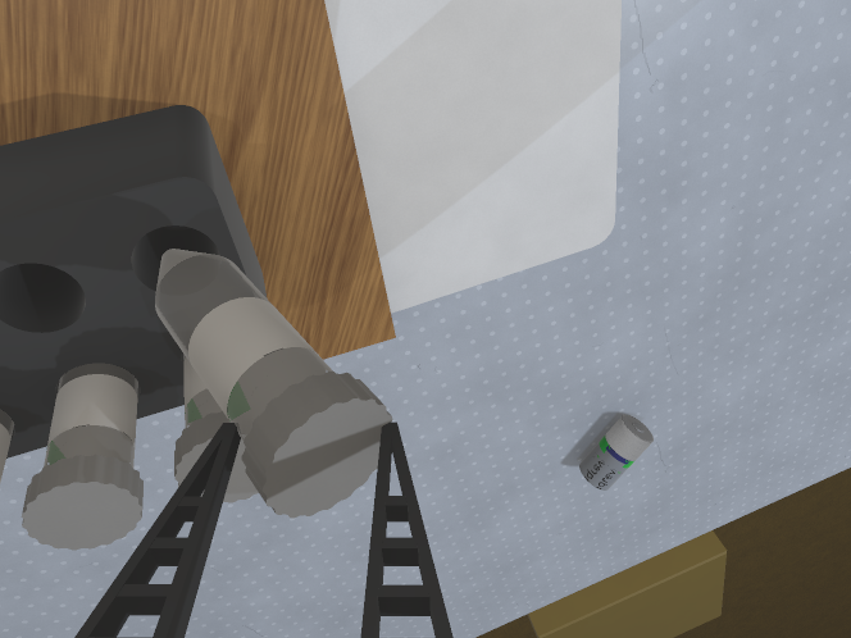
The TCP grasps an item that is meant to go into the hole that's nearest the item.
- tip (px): (172, 258)
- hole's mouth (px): (177, 261)
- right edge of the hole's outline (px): (220, 262)
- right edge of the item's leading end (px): (182, 256)
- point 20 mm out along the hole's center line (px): (177, 298)
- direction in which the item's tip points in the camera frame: [-0.60, -0.49, 0.63]
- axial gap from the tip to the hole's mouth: 1.0 cm
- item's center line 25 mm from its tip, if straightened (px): (172, 306)
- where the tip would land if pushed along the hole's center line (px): (172, 241)
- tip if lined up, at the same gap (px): (177, 279)
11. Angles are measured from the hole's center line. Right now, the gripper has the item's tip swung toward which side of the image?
Left
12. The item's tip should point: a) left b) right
b
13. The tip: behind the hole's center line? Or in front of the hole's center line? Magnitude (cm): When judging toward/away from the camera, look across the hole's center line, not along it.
0.8 cm in front
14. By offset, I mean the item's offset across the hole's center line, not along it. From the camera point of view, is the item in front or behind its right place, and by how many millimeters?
In front, 8 mm
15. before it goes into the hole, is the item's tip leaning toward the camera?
no
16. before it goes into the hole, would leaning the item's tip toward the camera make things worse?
no
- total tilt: 20°
